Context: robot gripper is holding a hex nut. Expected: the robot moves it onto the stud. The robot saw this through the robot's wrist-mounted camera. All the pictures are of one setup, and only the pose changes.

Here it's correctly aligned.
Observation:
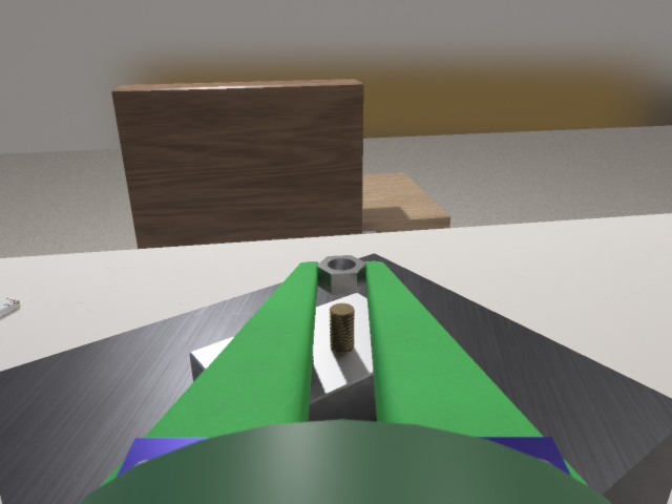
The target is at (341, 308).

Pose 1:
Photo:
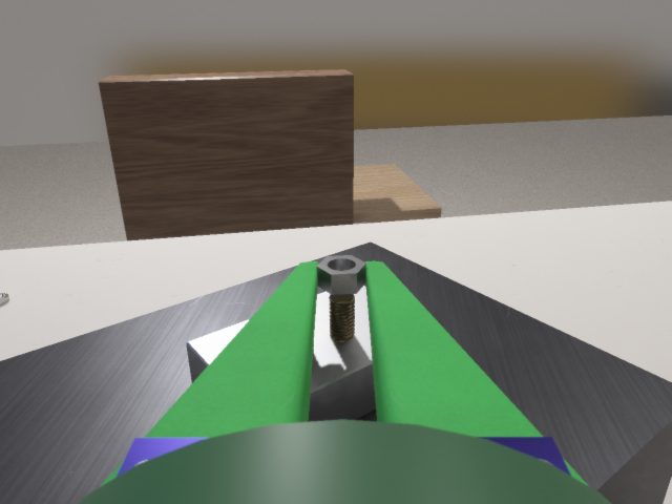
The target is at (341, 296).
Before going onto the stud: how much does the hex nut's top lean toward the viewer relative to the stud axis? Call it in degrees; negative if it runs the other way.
0
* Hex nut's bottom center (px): (341, 285)
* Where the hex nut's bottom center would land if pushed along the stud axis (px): (341, 293)
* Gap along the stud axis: 3 mm

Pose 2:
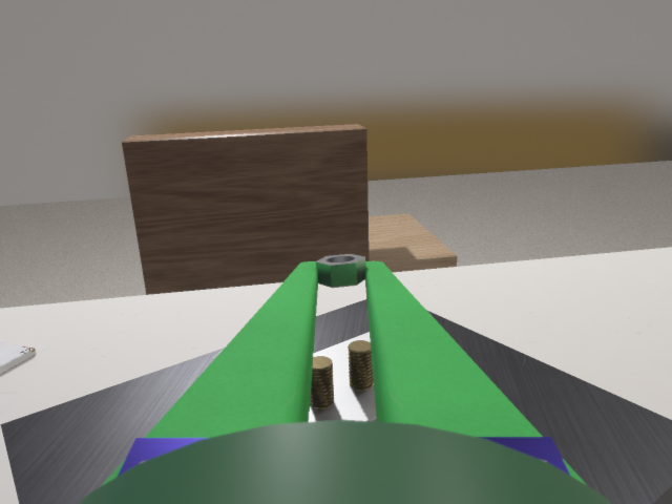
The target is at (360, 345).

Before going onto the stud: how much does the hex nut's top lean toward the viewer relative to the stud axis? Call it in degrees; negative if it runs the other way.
-7
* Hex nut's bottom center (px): (342, 281)
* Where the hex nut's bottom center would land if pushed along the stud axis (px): (344, 347)
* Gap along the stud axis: 22 mm

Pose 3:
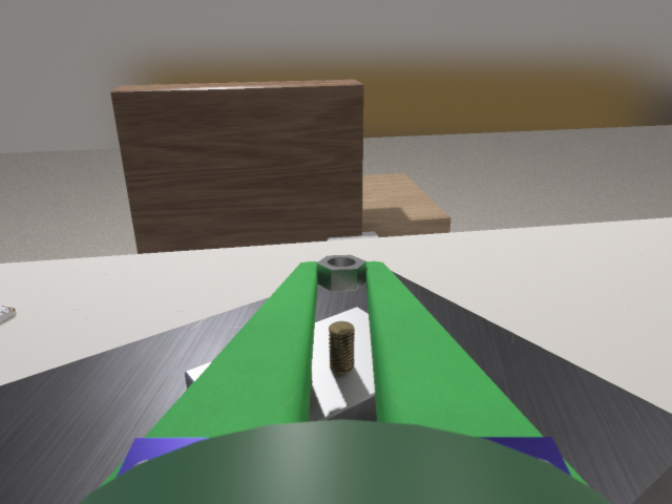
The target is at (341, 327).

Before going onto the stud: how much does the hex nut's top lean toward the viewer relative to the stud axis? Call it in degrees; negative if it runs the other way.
-5
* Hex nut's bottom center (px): (341, 283)
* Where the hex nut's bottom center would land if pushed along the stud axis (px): (341, 316)
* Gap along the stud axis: 11 mm

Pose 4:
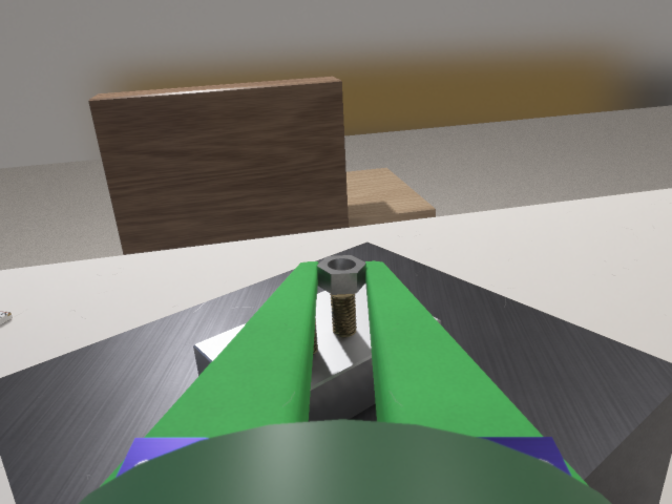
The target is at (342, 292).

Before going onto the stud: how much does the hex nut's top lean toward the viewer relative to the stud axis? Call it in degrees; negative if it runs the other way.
0
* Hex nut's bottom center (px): (341, 284)
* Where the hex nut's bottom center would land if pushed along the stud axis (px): (342, 297)
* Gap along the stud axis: 4 mm

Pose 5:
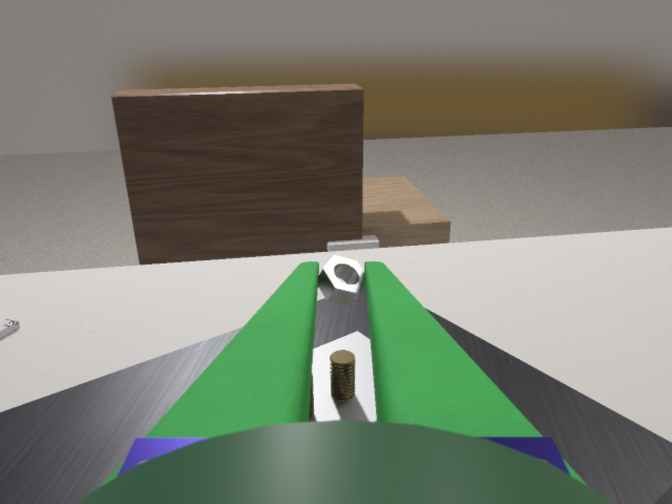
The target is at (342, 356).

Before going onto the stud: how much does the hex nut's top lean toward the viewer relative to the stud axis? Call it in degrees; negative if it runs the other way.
+22
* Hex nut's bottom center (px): (337, 287)
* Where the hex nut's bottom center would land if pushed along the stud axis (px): (338, 341)
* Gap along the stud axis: 19 mm

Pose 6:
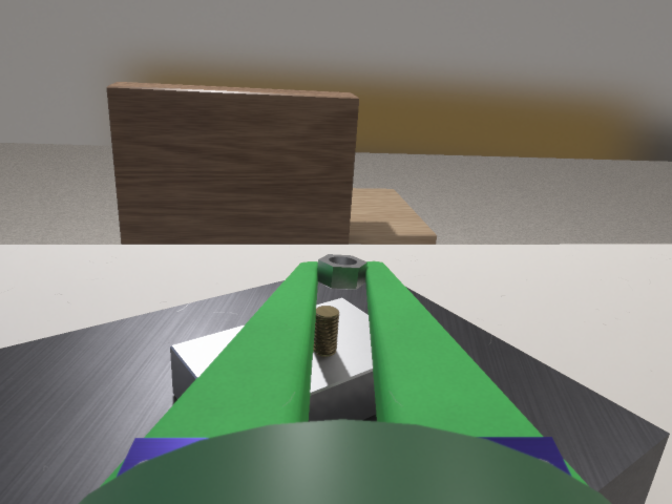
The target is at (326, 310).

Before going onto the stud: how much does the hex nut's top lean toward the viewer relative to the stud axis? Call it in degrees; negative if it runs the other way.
-7
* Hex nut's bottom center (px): (340, 282)
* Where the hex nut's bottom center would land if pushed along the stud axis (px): (338, 311)
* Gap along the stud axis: 10 mm

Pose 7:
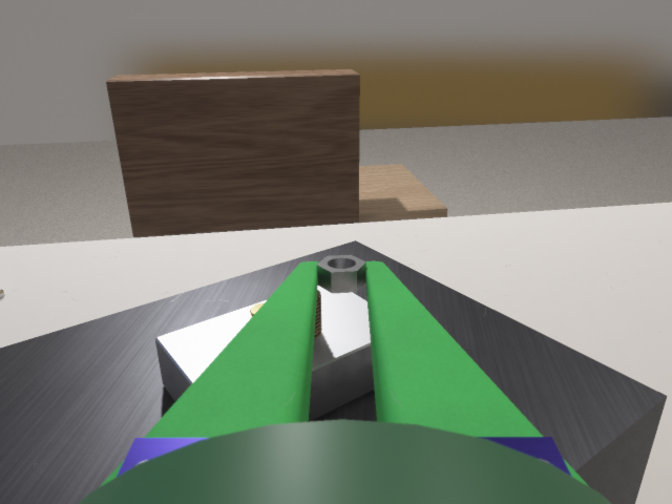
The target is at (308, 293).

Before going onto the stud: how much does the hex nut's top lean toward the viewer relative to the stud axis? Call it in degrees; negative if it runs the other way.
-3
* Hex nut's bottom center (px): (341, 284)
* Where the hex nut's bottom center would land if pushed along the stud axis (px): (341, 293)
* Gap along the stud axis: 3 mm
